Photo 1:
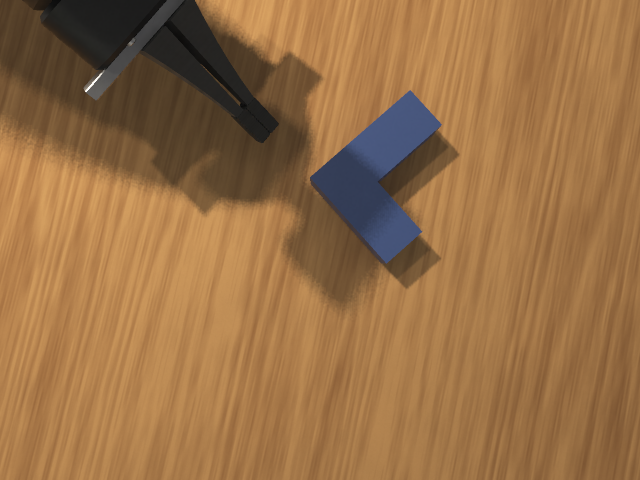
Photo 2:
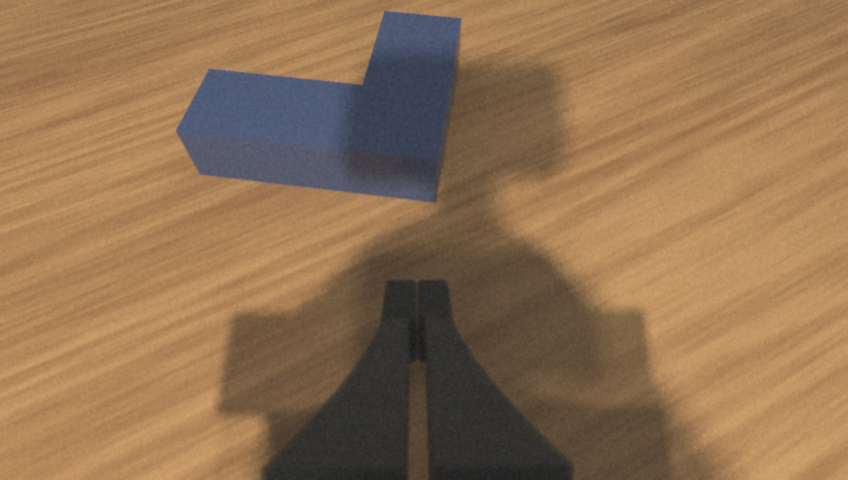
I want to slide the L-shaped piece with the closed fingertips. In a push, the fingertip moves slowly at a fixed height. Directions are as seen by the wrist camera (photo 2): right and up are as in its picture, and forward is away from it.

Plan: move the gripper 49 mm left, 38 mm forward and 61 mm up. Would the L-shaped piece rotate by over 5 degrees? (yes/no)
yes
